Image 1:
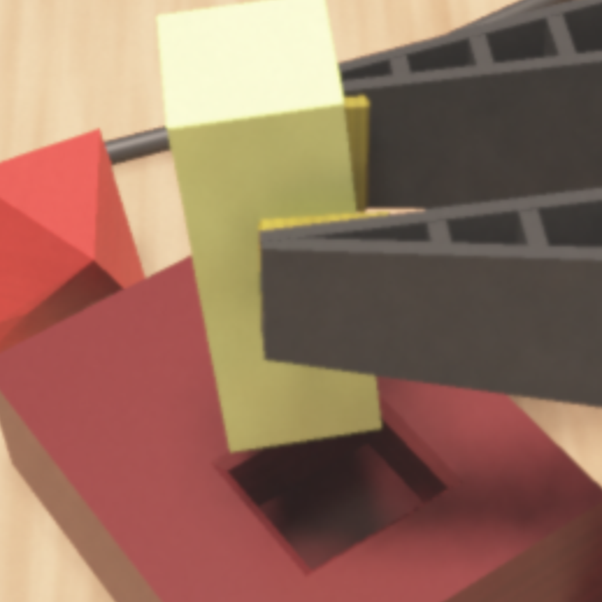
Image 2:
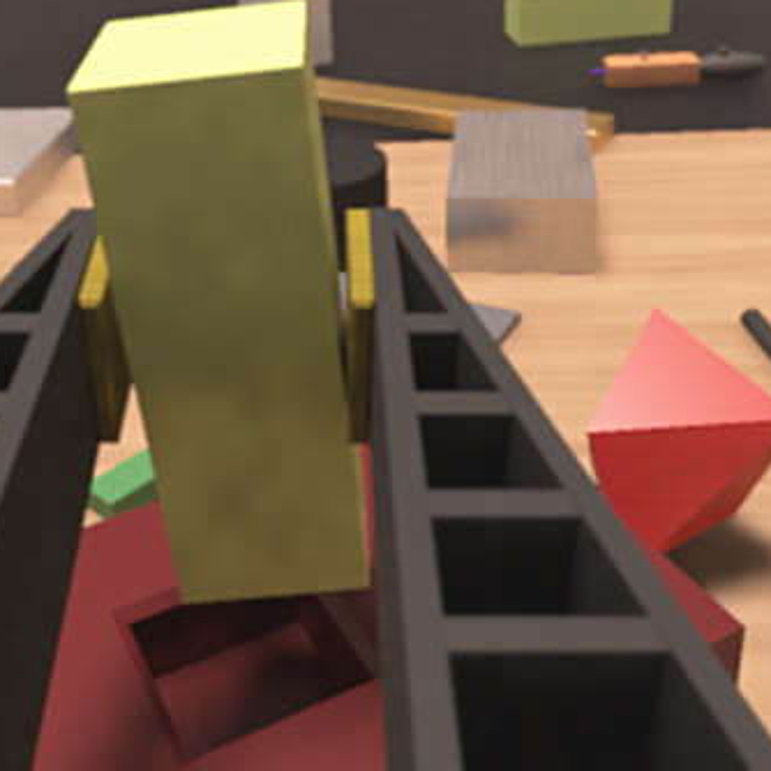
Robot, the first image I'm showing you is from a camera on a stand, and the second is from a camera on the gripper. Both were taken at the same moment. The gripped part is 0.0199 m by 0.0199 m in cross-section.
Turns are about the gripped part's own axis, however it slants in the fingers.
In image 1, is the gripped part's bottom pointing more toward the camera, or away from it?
Away
